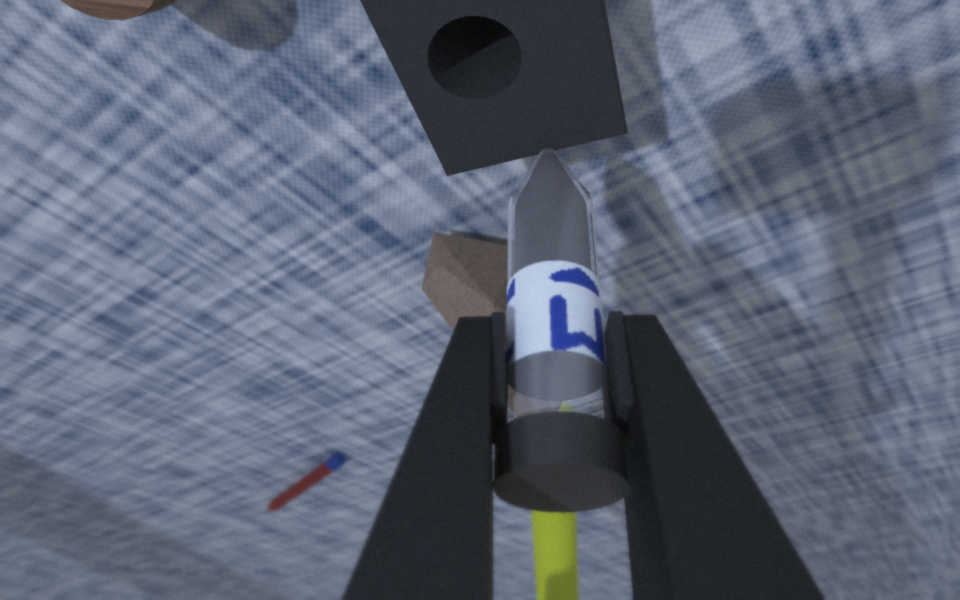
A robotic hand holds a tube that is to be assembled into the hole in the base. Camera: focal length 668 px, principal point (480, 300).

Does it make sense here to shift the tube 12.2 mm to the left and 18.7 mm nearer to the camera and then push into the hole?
Yes. It's already straight, so go ahead.
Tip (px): (548, 155)
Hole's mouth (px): (474, 59)
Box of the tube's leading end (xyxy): [538, 148, 558, 163]
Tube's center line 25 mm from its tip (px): (552, 262)
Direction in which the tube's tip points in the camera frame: [0.04, -0.81, 0.59]
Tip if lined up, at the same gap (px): (474, 69)
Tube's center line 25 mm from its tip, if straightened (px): (555, 262)
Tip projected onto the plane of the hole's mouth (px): (547, 146)
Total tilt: 1.2°
